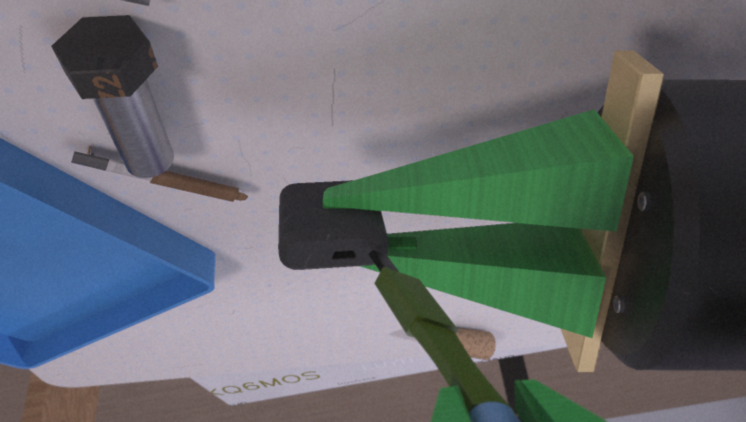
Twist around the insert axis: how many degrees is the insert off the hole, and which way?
29°, clockwise
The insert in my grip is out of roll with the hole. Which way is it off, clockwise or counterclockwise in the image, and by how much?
Clockwise, by 29°.
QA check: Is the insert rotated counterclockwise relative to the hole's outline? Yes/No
No
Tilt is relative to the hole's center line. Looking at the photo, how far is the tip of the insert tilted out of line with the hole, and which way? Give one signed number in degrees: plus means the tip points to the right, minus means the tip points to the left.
-12°
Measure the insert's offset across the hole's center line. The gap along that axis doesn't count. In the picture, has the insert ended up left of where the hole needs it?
No
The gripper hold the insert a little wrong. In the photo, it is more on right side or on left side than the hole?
Right side
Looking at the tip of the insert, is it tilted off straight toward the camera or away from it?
Away
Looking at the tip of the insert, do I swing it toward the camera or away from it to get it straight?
Toward
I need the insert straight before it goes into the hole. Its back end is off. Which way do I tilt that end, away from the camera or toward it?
Away from the camera.
